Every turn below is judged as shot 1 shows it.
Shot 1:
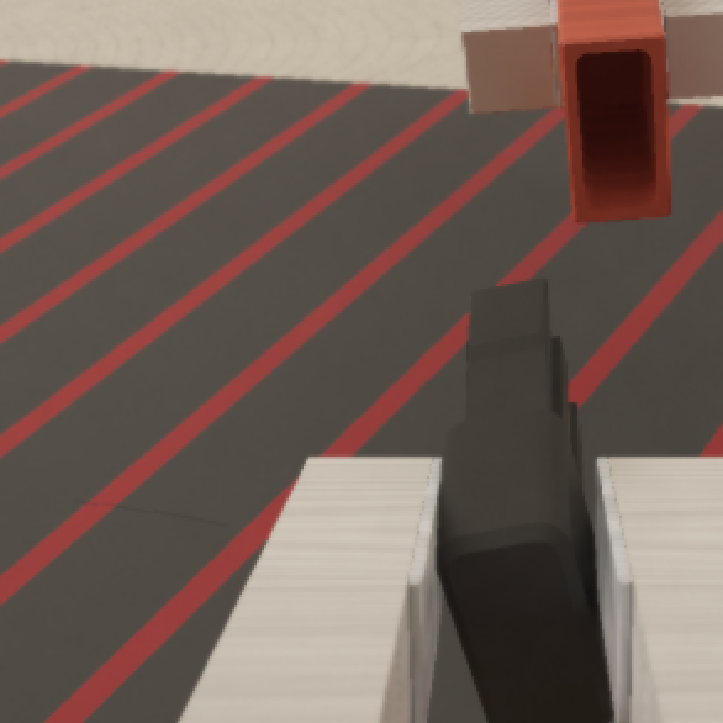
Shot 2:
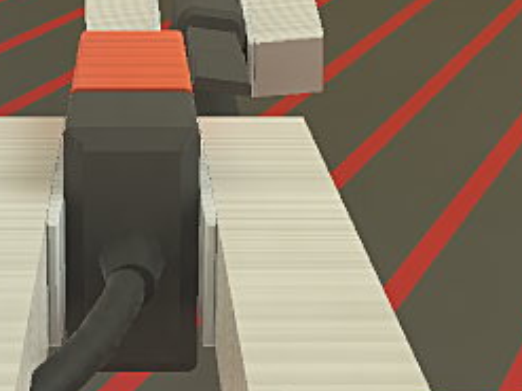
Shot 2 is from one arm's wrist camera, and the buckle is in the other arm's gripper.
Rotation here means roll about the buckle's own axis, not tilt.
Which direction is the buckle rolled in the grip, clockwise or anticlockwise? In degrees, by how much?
13° anticlockwise
